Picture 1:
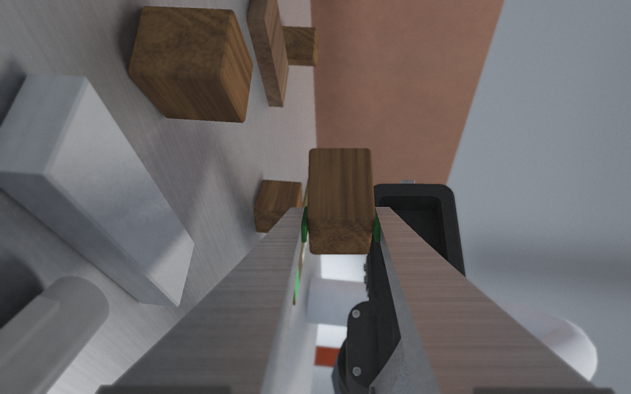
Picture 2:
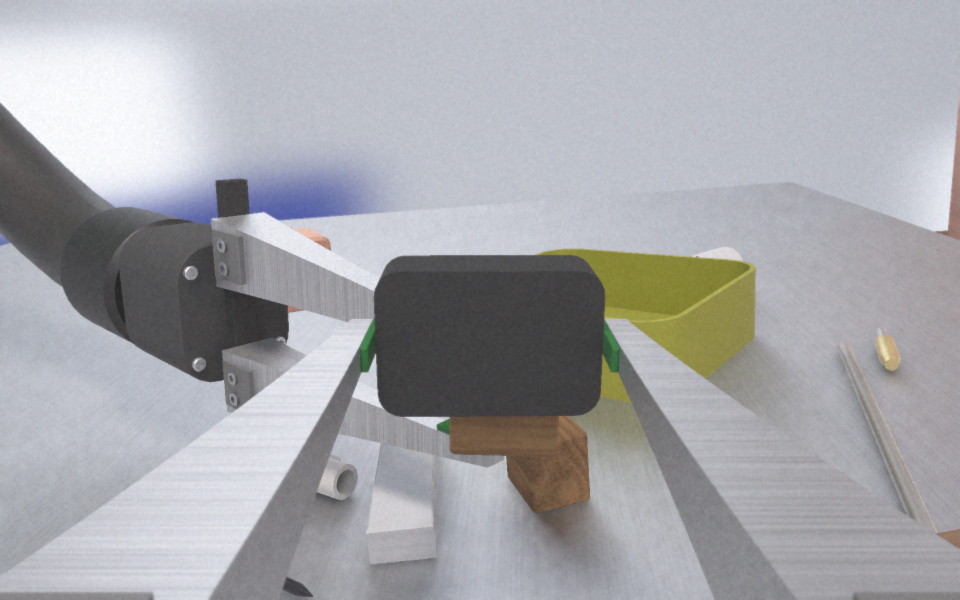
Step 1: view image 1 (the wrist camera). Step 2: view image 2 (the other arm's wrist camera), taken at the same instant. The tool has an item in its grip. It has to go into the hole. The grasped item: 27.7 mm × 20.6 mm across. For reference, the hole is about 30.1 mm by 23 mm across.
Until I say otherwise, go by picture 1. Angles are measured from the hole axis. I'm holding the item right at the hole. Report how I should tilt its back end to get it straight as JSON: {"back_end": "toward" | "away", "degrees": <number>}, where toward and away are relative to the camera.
{"back_end": "toward", "degrees": 3}
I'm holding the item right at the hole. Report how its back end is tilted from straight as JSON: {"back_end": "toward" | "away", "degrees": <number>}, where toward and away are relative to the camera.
{"back_end": "away", "degrees": 3}
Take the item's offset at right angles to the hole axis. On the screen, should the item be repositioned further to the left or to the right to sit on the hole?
It should be repositioned further to the right.
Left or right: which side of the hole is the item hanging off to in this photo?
left
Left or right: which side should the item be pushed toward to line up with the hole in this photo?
right
